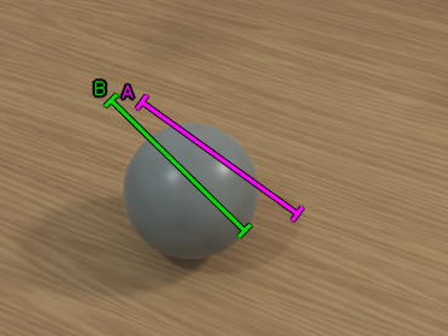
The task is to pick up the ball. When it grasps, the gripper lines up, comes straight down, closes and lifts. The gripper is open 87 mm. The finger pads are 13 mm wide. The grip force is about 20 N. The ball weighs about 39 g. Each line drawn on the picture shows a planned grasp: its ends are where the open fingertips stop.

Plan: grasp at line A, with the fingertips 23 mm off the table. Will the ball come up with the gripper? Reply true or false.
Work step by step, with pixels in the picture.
Open fingertips: (141, 102) and (297, 213)
Way in: clear.
The fingers overlap it by 21 mm from their tips.
They only catch its edge, so the first finger pushes it aside.
Answer: false
